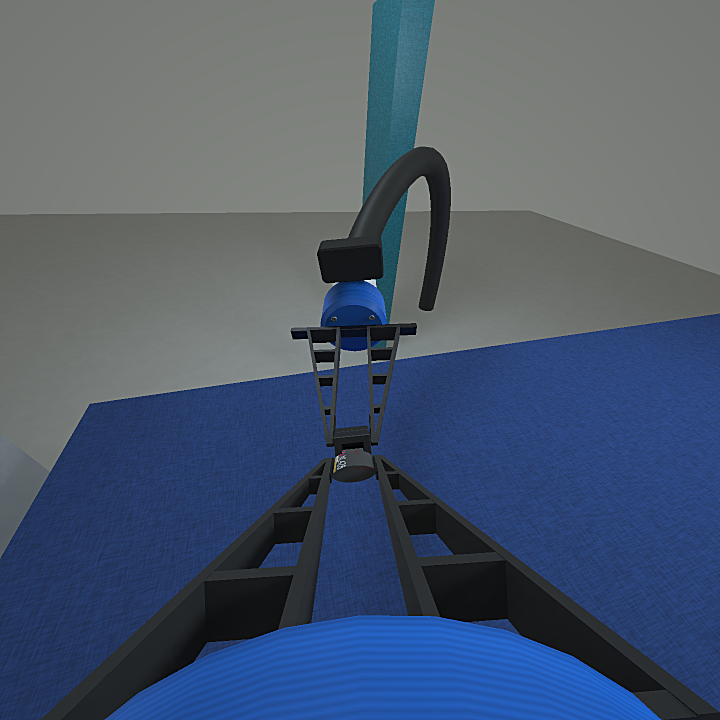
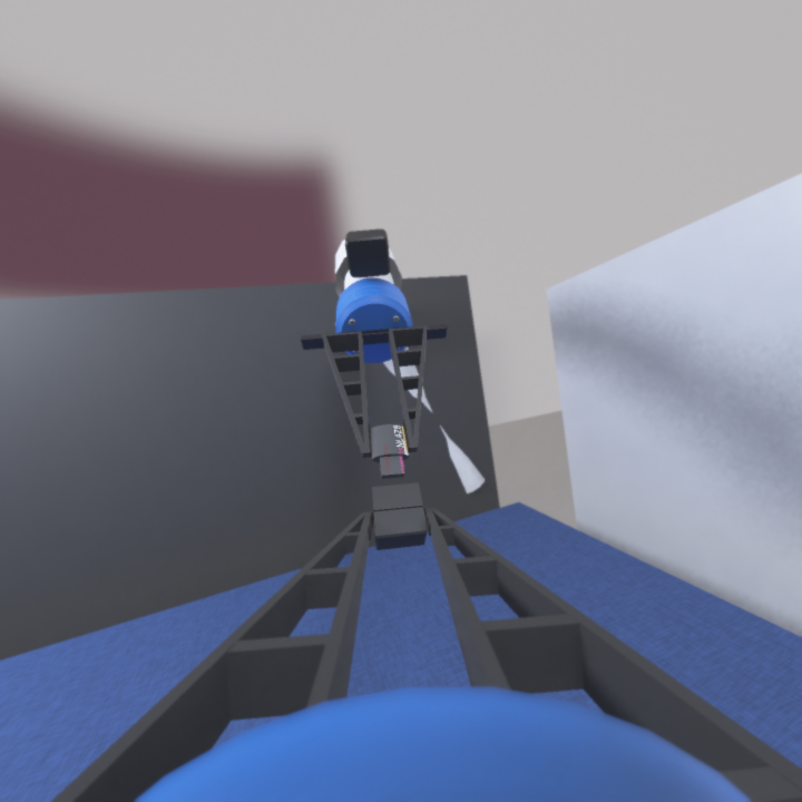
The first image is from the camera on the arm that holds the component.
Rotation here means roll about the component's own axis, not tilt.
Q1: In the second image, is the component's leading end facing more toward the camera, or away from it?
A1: Toward

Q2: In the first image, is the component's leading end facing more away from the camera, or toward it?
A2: Away

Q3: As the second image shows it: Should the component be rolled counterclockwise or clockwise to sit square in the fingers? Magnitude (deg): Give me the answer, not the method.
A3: Counterclockwise, 3°
